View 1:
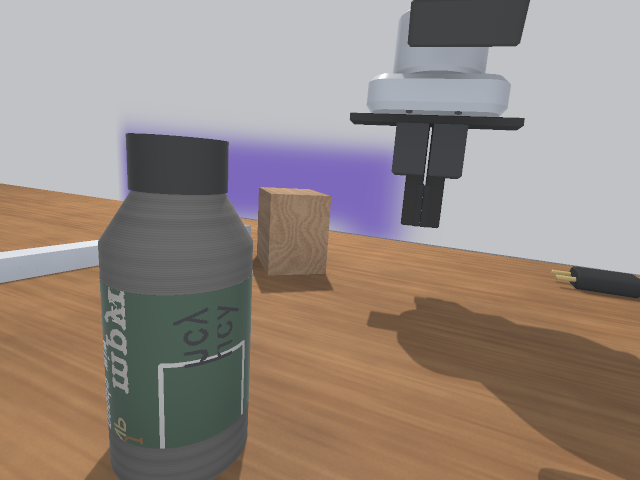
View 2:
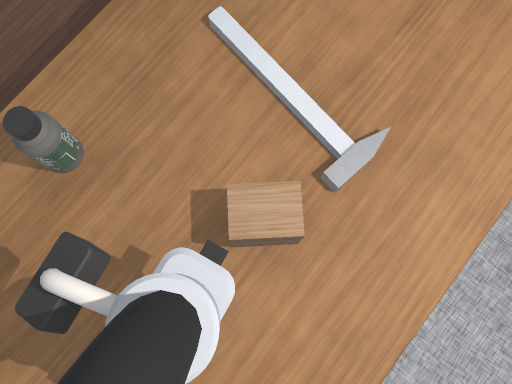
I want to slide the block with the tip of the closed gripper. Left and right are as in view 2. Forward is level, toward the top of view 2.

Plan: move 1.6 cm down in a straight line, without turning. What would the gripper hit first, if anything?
Nothing
